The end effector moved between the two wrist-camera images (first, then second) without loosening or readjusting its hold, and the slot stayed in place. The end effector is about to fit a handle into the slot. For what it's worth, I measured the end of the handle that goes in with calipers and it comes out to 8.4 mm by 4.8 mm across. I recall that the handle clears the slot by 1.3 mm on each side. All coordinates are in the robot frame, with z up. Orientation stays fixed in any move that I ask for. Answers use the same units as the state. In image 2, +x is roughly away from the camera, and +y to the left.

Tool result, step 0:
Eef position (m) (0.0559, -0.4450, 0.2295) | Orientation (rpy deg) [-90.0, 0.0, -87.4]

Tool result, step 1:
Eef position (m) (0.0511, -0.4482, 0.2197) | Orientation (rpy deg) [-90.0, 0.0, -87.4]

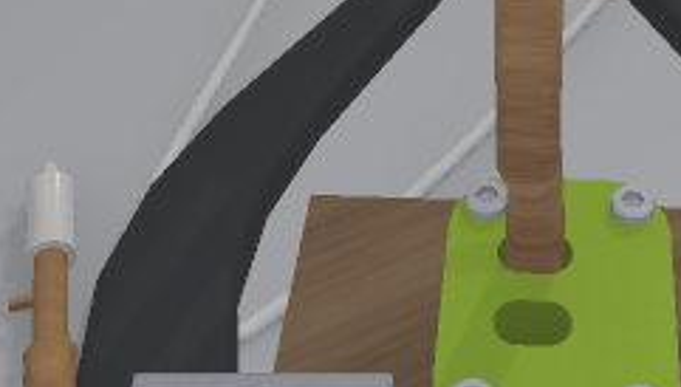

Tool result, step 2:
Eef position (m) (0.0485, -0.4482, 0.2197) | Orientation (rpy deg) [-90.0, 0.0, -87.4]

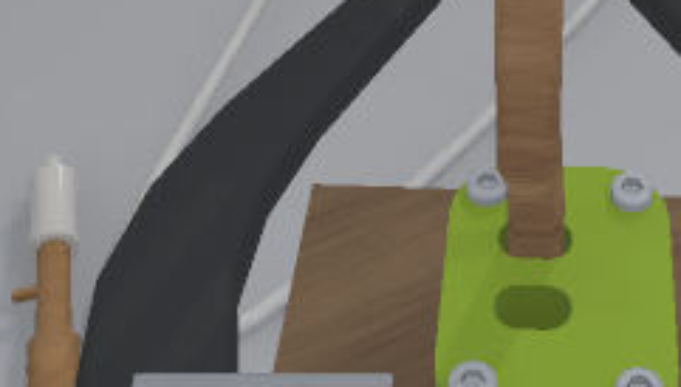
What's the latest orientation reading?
[-90.0, 0.0, -87.4]

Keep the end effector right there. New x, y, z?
(0.0485, -0.4482, 0.2197)

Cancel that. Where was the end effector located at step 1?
(0.0511, -0.4482, 0.2197)
